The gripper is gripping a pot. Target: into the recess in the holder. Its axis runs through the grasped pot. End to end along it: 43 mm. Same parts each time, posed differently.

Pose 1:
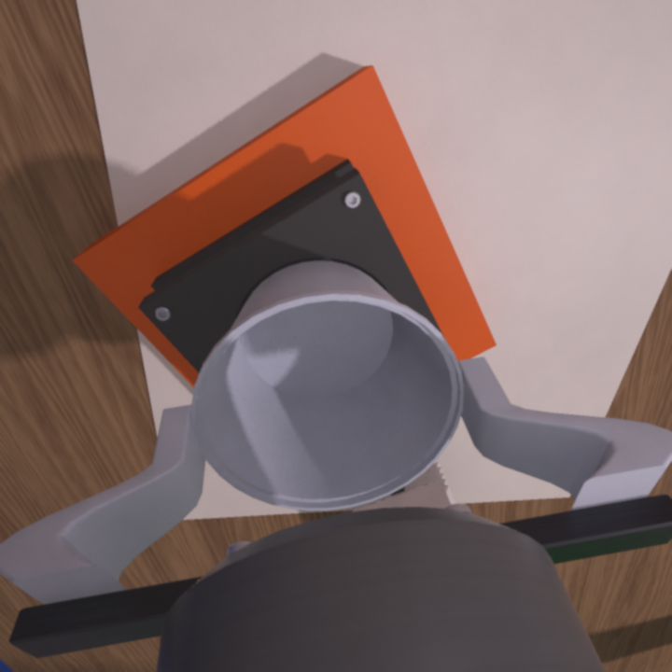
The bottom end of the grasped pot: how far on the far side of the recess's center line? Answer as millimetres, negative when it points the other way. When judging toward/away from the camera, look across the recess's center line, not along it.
-1
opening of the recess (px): (318, 336)
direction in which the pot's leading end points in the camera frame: [-0.11, -0.49, 0.86]

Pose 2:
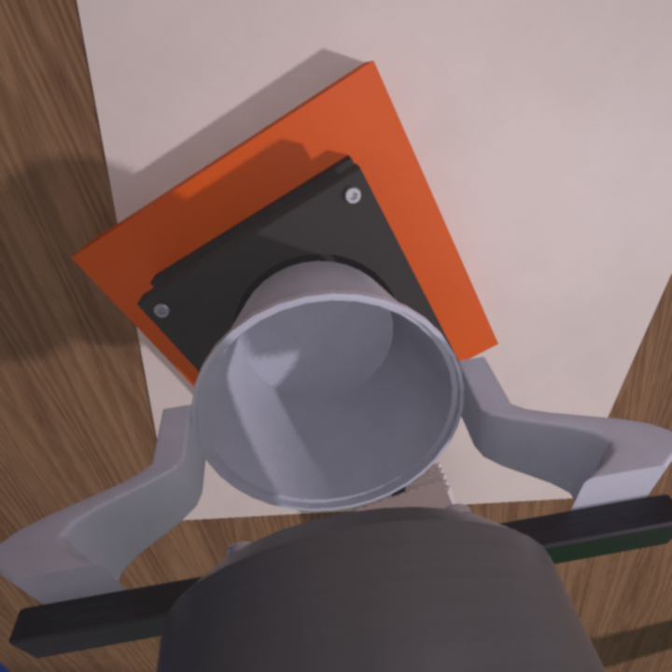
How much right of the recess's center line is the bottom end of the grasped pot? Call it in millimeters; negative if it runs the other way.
0
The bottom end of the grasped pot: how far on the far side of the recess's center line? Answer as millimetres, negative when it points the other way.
0
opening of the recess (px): (318, 333)
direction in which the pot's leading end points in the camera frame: [-0.11, -0.49, 0.86]

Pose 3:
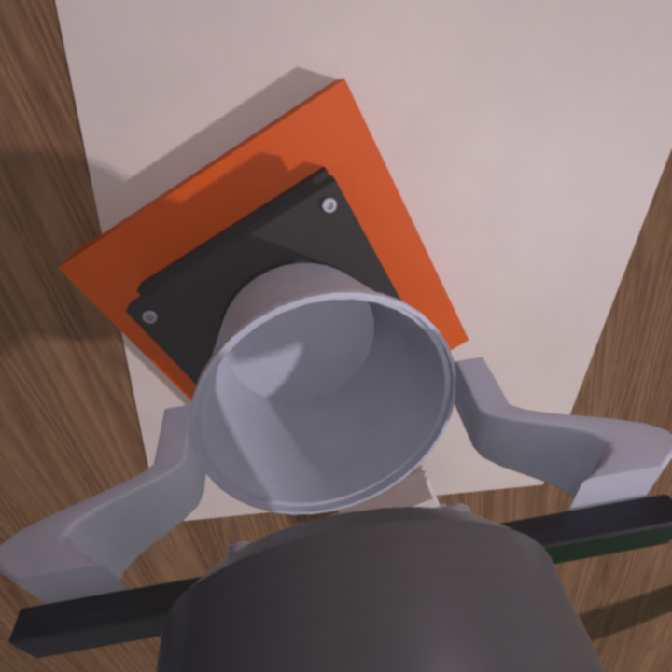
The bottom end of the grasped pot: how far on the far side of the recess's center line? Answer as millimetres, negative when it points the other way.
-4
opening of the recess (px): (299, 334)
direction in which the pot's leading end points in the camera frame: [-0.25, -0.47, 0.85]

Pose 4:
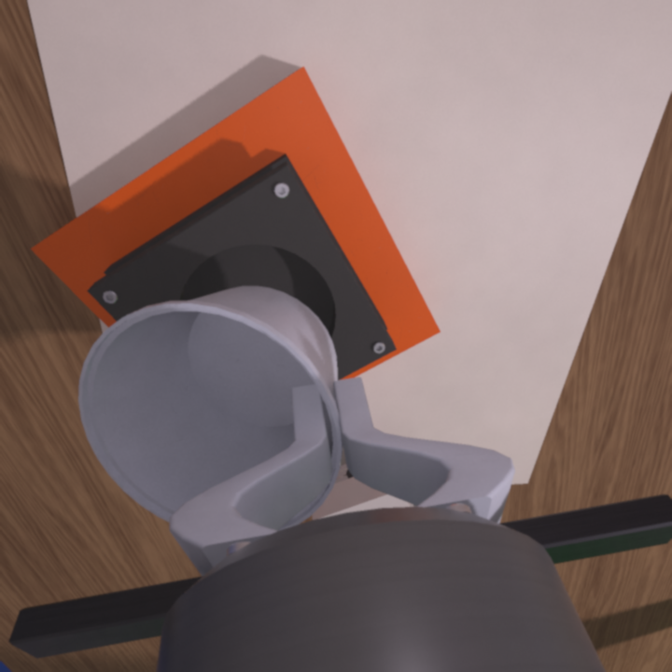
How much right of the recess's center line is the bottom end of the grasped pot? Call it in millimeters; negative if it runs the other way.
1
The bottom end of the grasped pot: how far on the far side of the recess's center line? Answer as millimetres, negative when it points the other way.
6
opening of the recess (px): (259, 319)
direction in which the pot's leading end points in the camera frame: [0.17, -0.38, 0.91]

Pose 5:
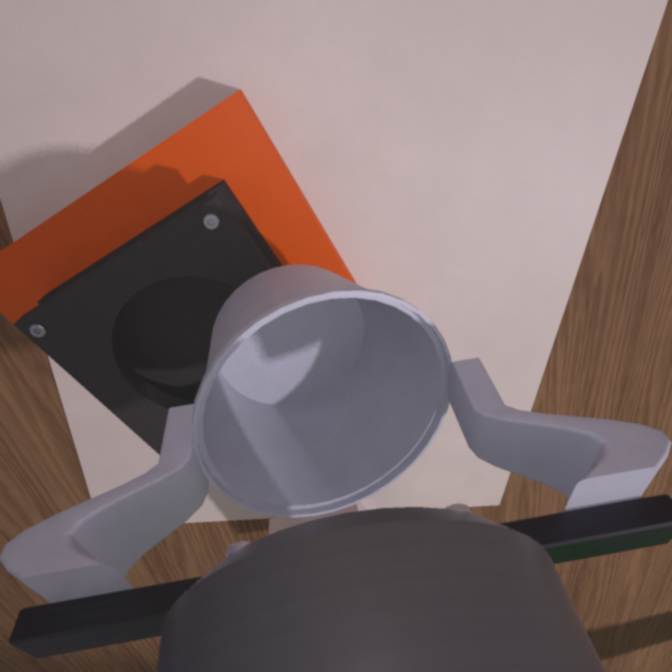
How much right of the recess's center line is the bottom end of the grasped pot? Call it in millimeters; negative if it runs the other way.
31
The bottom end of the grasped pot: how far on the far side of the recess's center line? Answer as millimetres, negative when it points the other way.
-14
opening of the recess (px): (197, 351)
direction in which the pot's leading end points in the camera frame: [-0.33, -0.45, 0.83]

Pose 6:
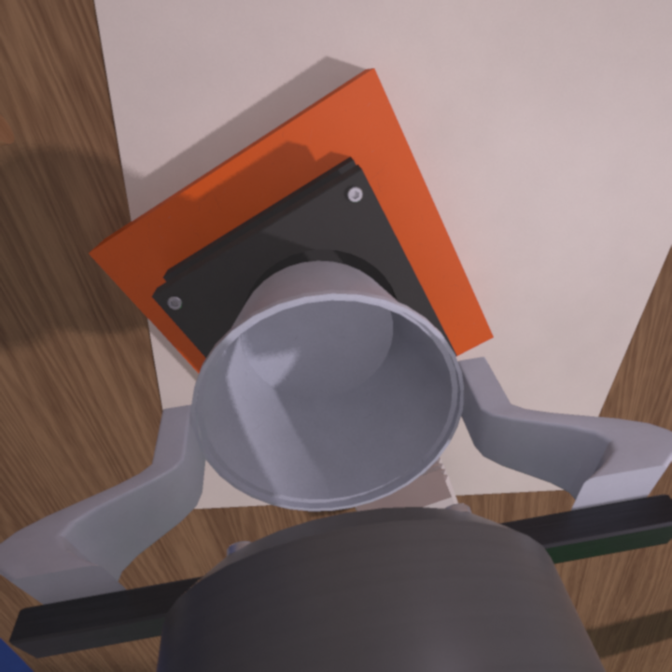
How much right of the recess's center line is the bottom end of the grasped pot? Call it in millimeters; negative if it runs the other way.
-2
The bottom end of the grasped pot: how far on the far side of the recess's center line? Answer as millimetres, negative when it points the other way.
-2
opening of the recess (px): (321, 325)
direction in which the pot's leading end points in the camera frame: [-0.11, -0.49, 0.86]

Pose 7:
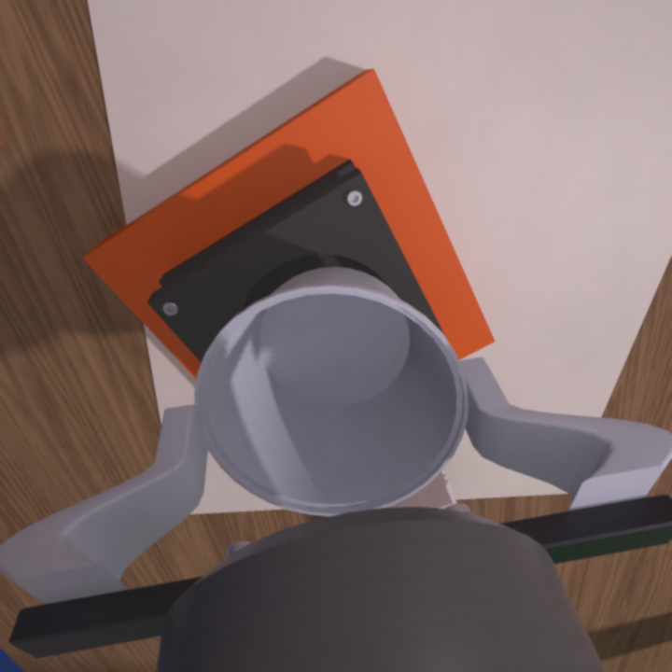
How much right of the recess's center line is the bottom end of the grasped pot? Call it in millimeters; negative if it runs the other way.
4
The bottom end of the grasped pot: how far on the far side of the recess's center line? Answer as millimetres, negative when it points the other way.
1
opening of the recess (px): (320, 331)
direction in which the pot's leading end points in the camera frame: [0.02, -0.42, 0.91]

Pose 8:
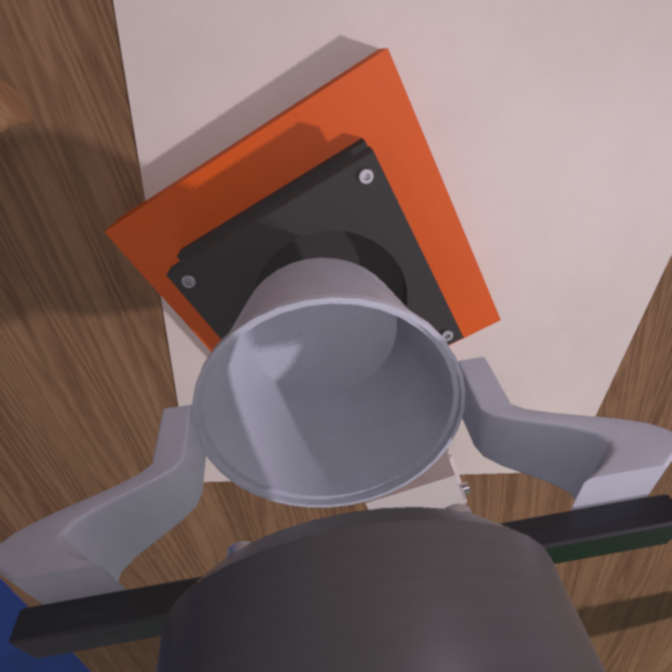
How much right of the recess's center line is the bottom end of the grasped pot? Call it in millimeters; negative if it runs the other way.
-5
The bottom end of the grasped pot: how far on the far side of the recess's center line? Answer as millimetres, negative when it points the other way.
0
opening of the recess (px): (331, 305)
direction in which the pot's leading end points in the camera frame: [-0.09, -0.53, 0.85]
